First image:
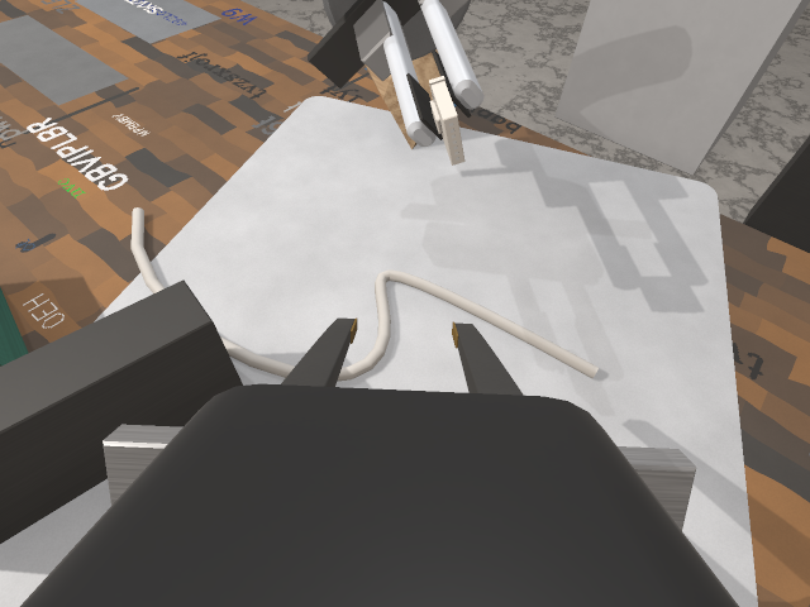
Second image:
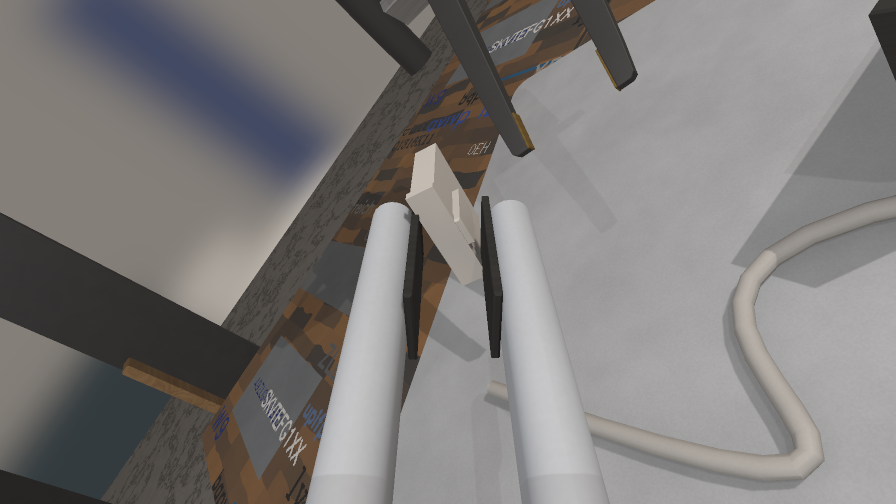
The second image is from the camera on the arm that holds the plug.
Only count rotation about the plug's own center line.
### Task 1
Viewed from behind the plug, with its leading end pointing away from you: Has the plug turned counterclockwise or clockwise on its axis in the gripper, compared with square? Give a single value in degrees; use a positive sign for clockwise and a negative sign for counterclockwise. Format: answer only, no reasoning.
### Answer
-27
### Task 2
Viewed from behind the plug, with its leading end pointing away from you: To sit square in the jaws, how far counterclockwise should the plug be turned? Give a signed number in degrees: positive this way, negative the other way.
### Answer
-27
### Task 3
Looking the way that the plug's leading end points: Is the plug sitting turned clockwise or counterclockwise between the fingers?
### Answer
Counterclockwise
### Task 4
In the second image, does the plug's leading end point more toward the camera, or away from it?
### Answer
Away
